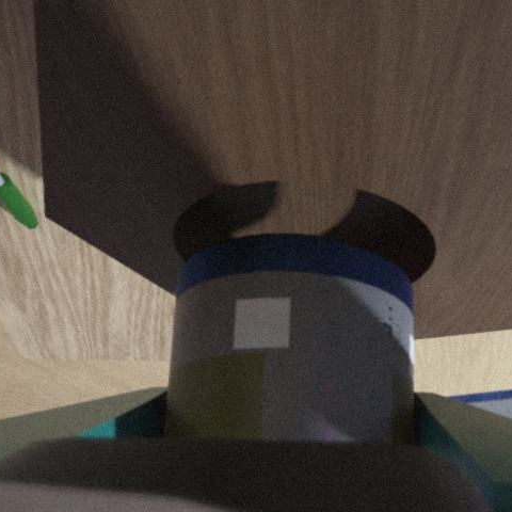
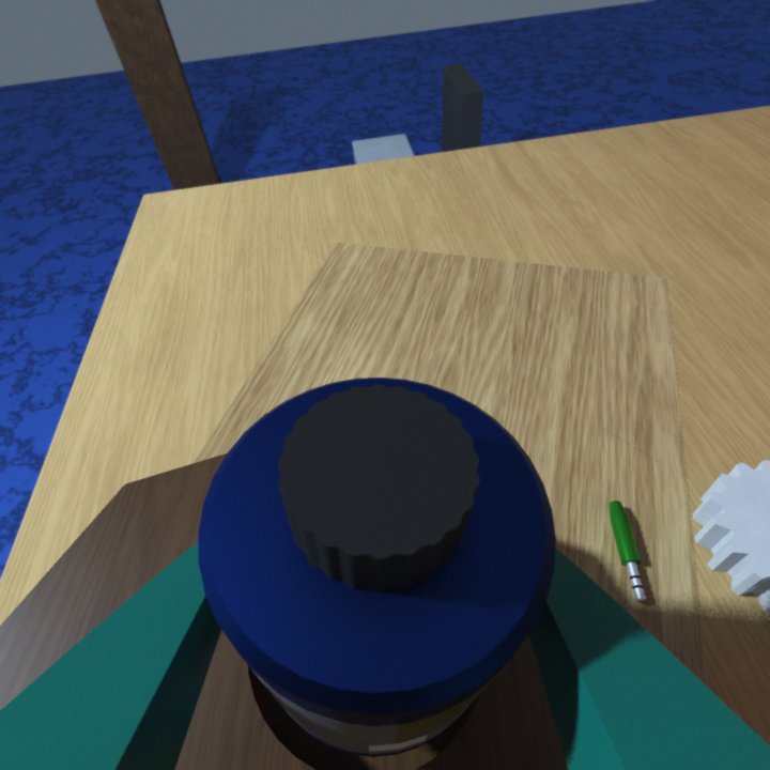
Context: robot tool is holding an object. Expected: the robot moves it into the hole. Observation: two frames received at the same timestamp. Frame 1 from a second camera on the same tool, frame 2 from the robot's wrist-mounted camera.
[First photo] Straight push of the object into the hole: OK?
Yes. It's lined up and straight, so slide it straight in.
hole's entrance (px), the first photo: [306, 254]
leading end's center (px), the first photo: [297, 286]
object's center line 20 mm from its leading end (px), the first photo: [294, 363]
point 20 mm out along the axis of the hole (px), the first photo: [304, 330]
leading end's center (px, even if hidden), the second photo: [375, 619]
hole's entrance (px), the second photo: [368, 628]
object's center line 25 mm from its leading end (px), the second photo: [376, 585]
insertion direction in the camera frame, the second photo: [-0.02, 0.66, 0.75]
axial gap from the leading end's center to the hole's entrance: 8.5 mm
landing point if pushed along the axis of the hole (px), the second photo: [375, 629]
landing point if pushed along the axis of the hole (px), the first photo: [298, 254]
